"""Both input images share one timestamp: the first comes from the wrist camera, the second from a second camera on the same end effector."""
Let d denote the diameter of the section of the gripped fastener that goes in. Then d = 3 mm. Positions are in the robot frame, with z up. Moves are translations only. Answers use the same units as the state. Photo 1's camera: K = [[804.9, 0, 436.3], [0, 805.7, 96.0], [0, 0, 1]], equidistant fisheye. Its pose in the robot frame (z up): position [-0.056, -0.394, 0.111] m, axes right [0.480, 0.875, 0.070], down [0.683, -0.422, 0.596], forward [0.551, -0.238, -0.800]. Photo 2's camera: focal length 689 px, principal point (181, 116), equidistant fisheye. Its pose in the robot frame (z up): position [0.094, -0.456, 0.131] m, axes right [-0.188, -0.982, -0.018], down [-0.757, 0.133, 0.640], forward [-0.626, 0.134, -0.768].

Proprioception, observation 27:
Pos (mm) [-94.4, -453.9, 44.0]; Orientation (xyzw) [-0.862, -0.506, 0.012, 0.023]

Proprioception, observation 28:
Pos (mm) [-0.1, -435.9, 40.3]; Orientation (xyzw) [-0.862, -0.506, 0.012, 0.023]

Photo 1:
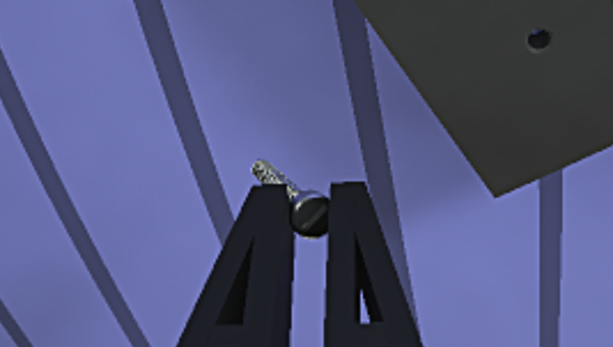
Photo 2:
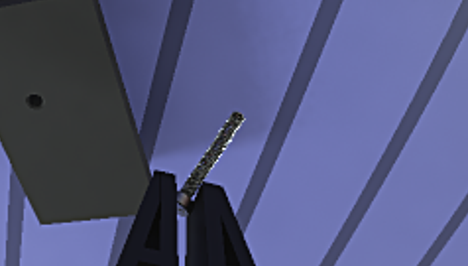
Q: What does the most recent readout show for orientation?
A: [-0.862, -0.506, 0.012, 0.023]

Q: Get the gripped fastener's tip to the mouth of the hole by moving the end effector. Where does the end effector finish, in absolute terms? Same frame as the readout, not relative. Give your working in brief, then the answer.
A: Now at [-0.1, -435.9, 40.3]
Move by [5.9, 43.7, -6.8]
x: -0.1 + 5.9 = 5.8
y: -435.9 + 43.7 = -392.2
z: 40.3 - 6.8 = 33.5
Answer: [5.8, -392.2, 33.5]
